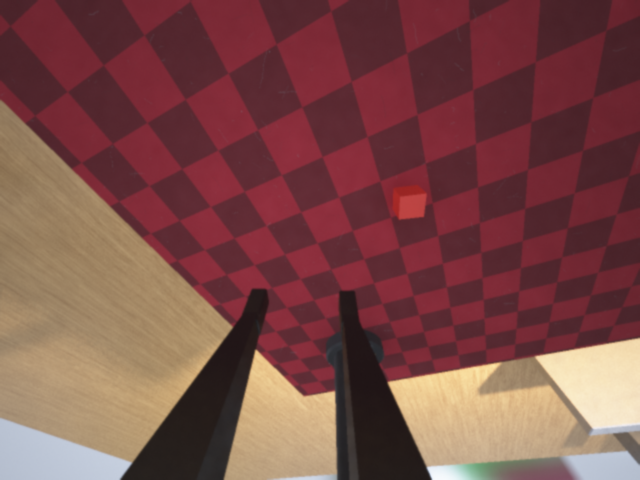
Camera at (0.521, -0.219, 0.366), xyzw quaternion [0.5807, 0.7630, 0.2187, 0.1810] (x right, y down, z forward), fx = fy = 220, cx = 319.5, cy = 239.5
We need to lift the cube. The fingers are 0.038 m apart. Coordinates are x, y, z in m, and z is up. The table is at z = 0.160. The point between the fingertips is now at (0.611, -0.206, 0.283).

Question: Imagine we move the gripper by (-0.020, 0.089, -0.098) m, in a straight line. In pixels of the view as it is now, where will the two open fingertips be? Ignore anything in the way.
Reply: (391, 219) and (432, 220)

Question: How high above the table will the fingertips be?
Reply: 0.025 m

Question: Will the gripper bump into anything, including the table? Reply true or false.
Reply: false
